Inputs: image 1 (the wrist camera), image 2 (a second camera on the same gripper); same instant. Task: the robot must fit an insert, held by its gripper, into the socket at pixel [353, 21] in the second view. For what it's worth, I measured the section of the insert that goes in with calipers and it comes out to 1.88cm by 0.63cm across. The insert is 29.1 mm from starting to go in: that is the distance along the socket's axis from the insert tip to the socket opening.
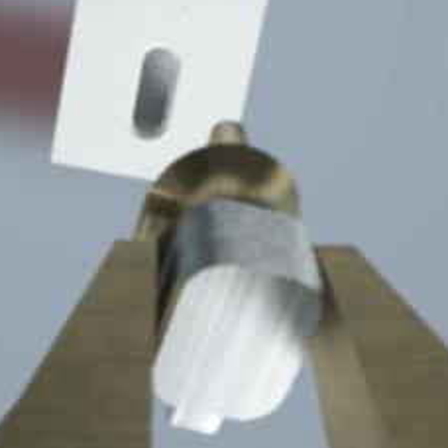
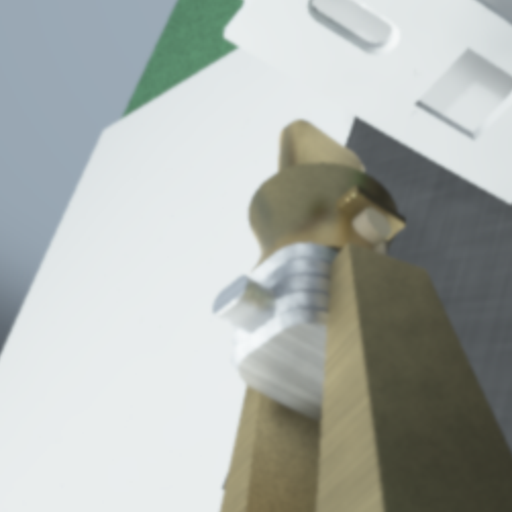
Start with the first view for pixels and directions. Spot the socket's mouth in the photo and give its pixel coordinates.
[153, 93]

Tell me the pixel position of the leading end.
[216, 161]

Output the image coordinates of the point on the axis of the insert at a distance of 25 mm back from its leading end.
[223, 232]

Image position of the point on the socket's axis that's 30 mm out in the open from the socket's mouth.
[151, 150]

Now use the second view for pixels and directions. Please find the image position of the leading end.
[322, 146]

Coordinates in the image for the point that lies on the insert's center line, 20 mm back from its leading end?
[323, 219]

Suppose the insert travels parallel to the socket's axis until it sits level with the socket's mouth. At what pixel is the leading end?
[318, 59]

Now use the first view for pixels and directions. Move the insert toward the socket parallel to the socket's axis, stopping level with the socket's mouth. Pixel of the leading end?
[208, 104]

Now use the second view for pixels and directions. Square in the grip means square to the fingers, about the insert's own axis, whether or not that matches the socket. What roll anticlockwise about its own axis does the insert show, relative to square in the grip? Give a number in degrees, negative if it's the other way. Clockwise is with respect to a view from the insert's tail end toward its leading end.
-14

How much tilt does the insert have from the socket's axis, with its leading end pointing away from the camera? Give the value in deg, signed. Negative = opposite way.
1

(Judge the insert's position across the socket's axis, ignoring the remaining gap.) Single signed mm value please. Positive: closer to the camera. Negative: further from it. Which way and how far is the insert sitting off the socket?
-8.6

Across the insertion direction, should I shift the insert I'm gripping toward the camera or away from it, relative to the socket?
I should shift it toward the camera.

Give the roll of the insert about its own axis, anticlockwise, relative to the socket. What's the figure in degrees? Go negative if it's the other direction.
-5

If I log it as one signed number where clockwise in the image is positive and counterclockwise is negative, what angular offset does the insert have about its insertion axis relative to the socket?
5°

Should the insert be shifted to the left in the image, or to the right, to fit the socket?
It should be shifted to the right.

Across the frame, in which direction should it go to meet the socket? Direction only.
right

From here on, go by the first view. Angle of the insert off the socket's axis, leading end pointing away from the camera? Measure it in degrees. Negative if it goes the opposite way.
-2

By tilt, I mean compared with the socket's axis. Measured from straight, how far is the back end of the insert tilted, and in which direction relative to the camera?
2°, away from the camera
